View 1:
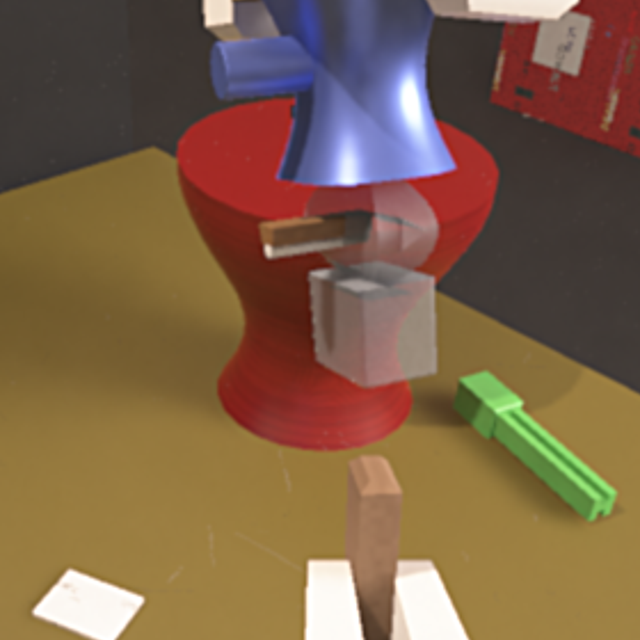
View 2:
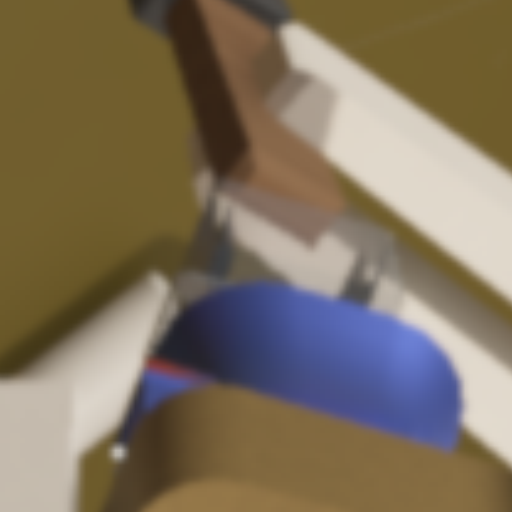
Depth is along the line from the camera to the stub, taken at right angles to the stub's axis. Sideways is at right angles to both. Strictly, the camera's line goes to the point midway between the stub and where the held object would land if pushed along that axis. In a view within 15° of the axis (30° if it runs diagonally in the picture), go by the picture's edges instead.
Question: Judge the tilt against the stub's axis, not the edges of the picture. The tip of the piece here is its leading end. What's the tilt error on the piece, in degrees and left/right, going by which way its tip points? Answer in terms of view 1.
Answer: 6° right
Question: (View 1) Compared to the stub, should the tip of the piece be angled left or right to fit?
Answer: Left.
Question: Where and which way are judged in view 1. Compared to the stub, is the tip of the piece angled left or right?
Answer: Right.
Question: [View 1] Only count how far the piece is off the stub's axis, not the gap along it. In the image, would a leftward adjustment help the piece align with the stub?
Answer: No
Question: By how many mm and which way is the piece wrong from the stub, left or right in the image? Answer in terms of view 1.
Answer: 0.7 mm left
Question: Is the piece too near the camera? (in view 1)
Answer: No
